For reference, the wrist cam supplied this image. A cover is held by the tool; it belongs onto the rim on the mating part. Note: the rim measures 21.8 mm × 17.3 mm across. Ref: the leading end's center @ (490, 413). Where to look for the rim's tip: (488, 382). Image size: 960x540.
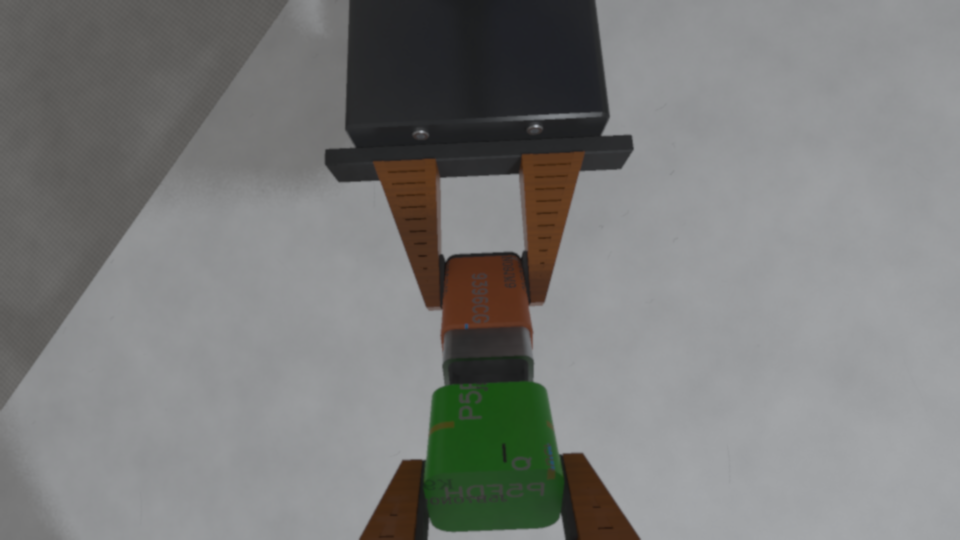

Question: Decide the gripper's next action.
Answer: It's lined up and straight, so slide it straight on.

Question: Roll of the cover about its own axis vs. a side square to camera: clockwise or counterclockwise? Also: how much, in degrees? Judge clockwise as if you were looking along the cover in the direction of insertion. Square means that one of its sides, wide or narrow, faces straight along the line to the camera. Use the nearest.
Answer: 0 degrees

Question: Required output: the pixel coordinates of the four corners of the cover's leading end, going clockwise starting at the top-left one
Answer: (429, 384), (548, 379), (544, 439), (438, 444)

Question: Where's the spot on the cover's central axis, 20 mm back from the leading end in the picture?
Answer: (494, 501)

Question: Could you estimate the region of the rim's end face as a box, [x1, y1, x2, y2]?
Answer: [441, 354, 534, 407]

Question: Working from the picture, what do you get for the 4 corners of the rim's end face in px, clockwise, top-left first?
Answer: (441, 358), (534, 354), (532, 404), (447, 407)

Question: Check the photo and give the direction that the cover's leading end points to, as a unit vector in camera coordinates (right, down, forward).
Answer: [-0.02, -0.56, 0.83]

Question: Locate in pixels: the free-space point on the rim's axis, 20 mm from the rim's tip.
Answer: (492, 457)

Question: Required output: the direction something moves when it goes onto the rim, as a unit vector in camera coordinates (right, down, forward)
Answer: [-0.02, -0.56, 0.83]

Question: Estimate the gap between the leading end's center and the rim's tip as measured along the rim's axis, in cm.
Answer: 0.9 cm

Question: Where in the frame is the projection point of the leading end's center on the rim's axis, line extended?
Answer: (490, 413)

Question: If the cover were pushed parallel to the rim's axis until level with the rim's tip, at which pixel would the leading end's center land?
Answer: (488, 382)
